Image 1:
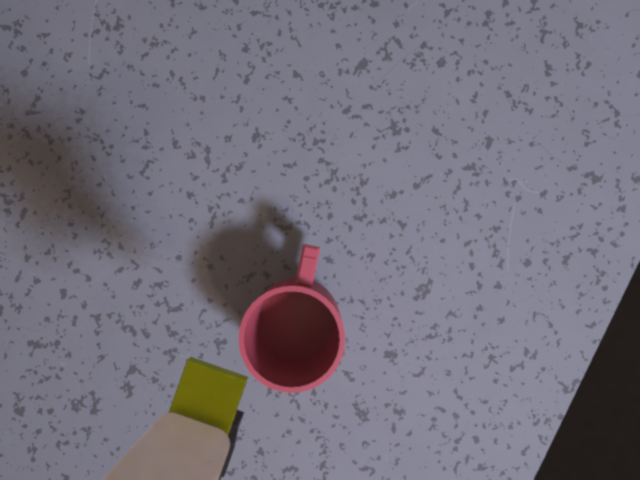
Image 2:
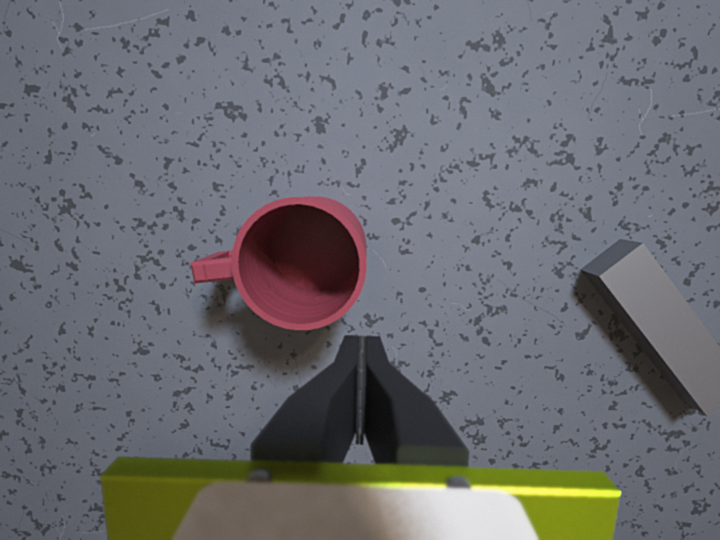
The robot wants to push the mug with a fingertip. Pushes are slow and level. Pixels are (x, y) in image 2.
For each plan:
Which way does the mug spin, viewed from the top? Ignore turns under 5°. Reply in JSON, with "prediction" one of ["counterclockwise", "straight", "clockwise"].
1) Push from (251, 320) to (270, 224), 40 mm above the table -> {"prediction": "clockwise"}
